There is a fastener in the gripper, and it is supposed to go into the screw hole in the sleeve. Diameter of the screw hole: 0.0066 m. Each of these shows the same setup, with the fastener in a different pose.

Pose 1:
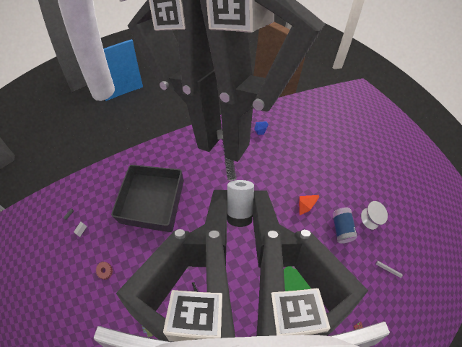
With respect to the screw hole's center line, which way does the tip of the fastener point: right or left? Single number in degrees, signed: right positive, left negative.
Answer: +9

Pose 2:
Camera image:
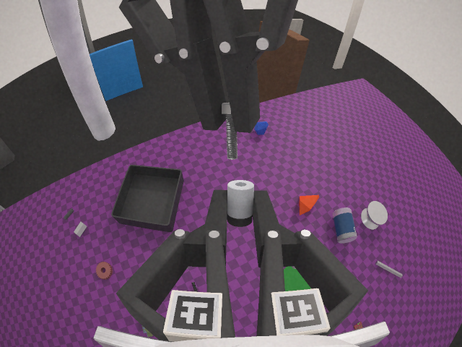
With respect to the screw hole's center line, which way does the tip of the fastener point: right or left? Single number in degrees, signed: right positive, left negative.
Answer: +2

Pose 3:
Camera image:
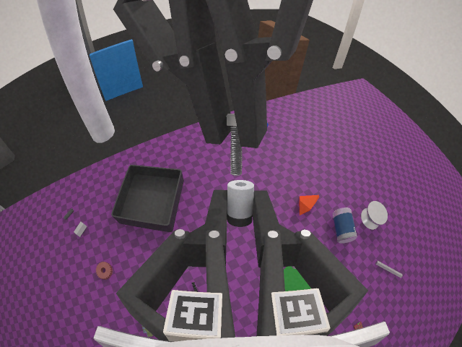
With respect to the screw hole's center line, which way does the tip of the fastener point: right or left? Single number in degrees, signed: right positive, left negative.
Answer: +1

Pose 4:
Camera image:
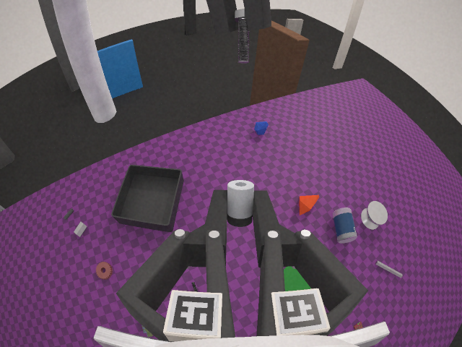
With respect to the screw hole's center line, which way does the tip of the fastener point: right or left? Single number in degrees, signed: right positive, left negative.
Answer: 0

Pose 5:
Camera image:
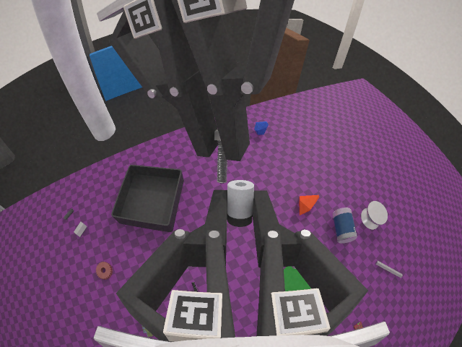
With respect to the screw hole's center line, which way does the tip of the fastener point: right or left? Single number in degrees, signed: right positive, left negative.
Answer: -2

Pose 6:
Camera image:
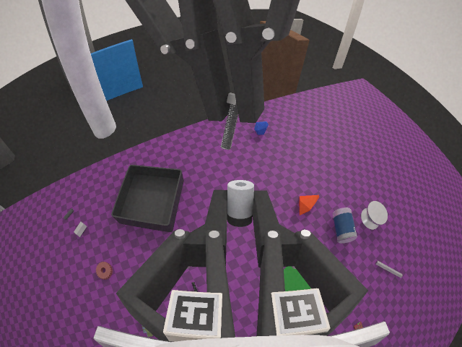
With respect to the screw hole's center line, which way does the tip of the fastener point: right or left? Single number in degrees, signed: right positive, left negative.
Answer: -12

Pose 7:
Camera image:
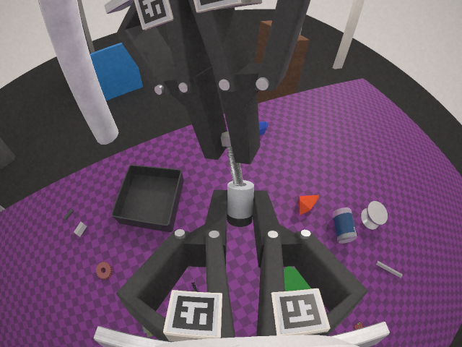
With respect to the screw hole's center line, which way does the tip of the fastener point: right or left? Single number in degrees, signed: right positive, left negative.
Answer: +9
